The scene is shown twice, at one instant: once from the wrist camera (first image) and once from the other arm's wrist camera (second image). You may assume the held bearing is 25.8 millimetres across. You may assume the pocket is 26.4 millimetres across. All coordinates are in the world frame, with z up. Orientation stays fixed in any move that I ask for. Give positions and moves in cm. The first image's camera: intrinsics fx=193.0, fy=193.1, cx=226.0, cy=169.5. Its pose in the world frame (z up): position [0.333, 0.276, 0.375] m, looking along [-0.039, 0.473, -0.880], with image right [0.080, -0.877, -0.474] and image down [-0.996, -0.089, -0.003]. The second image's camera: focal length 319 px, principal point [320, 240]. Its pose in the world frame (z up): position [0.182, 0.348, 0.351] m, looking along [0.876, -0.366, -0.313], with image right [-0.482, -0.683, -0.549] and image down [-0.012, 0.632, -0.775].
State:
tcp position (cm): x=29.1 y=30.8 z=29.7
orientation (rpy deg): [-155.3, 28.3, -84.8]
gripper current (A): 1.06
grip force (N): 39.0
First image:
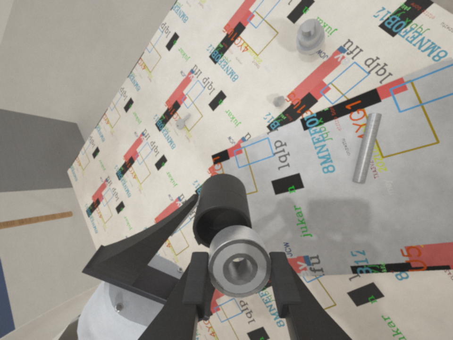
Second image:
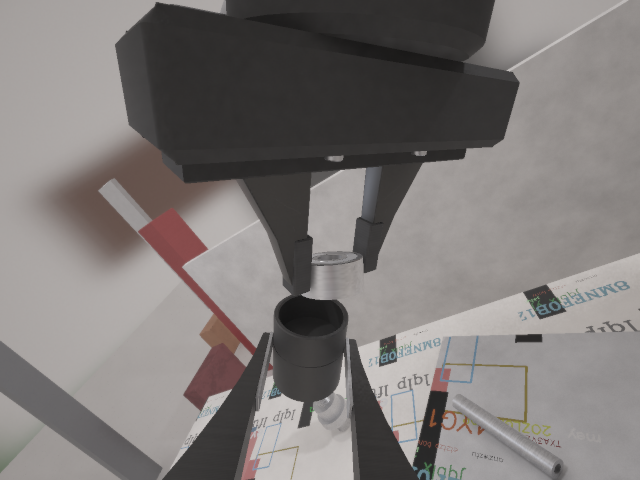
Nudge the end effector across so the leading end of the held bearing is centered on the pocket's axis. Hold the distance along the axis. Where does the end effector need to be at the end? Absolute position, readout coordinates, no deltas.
x=29.3 y=31.4 z=30.1

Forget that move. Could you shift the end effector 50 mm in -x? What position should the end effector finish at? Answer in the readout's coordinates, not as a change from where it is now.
x=24.1 y=30.8 z=29.7
